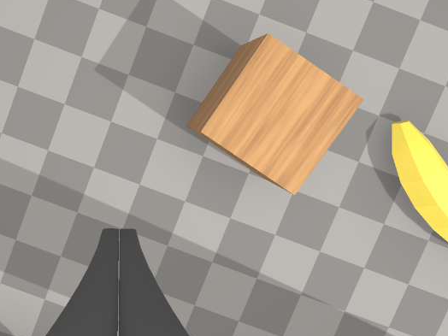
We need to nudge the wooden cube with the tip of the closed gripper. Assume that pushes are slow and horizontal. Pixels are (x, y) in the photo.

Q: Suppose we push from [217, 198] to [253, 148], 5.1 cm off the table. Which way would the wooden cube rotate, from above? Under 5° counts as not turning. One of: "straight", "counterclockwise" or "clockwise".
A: straight
